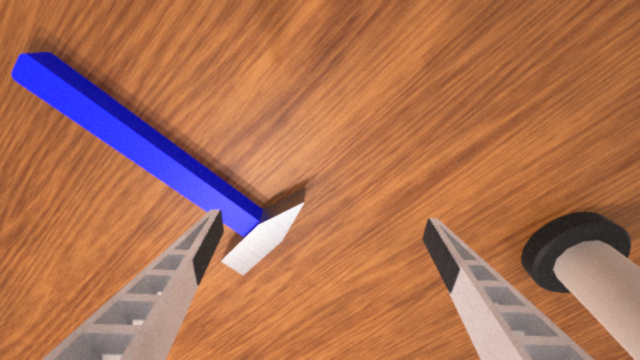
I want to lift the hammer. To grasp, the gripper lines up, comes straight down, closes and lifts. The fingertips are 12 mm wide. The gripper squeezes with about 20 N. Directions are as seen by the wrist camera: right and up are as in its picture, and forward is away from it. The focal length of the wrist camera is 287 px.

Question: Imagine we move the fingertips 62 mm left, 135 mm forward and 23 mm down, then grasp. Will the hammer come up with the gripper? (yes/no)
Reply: yes

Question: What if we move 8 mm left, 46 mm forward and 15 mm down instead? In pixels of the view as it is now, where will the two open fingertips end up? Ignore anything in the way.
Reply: (236, 234) and (384, 239)

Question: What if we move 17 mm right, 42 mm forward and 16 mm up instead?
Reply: (276, 183) and (427, 190)

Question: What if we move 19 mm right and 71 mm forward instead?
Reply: (285, 206) and (415, 211)

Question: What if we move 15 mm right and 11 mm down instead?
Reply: (257, 245) and (458, 253)

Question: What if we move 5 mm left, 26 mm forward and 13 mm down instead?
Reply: (230, 239) and (399, 245)

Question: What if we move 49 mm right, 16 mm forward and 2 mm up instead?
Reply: (331, 213) and (509, 220)

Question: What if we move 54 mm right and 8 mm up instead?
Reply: (344, 202) and (543, 211)

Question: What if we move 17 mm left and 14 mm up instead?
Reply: (184, 189) and (386, 198)
